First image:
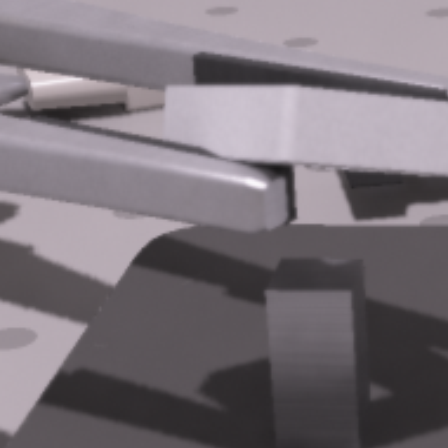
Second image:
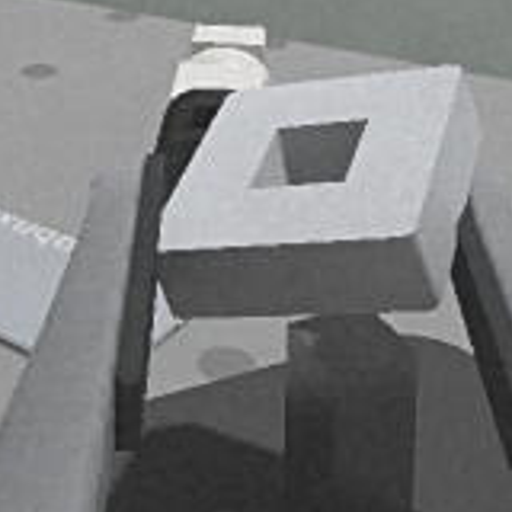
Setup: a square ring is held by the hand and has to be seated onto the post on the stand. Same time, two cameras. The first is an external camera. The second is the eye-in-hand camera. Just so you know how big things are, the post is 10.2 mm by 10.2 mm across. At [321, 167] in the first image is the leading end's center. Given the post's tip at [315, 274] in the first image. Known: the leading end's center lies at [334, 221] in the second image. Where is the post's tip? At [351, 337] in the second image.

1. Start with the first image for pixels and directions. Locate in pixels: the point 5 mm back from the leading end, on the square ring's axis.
[324, 125]
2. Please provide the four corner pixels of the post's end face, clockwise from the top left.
[281, 258], [363, 259], [350, 291], [265, 290]
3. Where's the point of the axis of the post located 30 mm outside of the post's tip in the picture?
[300, 32]
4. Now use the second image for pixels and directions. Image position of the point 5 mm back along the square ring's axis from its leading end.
[319, 181]
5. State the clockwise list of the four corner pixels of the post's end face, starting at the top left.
[286, 323], [365, 302], [418, 352], [335, 375]
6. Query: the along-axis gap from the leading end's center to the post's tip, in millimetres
13.0
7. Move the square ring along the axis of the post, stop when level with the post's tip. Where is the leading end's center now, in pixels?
[331, 335]
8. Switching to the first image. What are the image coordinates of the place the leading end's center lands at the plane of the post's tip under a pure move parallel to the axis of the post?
[327, 269]
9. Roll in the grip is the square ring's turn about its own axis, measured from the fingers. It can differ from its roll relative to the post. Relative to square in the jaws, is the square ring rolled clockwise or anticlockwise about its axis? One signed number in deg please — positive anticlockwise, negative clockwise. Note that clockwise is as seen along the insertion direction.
-19
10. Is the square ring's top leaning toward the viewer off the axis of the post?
No
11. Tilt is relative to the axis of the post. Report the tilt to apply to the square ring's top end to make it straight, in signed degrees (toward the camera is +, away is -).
+19°
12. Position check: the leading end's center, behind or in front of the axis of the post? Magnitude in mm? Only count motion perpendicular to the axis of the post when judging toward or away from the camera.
1.5 mm behind
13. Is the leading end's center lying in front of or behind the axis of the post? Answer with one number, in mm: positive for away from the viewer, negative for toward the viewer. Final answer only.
1.5
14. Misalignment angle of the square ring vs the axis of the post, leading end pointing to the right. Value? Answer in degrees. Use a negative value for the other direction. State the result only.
-8
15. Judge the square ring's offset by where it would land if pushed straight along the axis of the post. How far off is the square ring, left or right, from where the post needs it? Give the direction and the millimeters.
1.6 mm right
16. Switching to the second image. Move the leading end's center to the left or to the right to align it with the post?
Right
